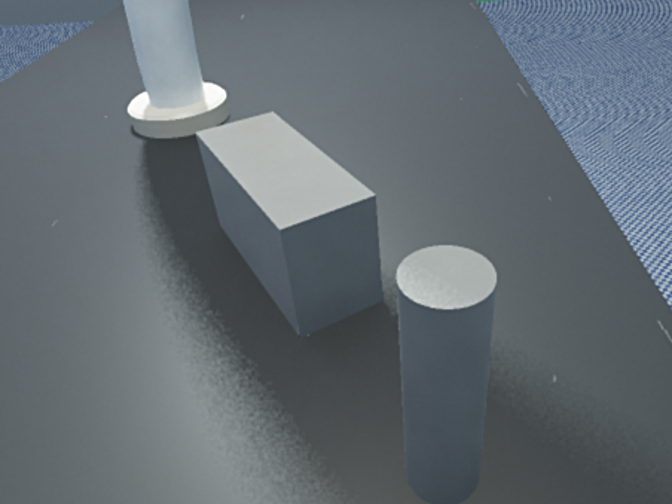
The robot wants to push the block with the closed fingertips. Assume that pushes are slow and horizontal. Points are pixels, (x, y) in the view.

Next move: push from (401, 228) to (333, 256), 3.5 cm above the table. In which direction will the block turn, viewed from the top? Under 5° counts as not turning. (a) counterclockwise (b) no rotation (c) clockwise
c

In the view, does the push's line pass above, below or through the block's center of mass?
Below it

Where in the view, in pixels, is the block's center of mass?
(285, 212)
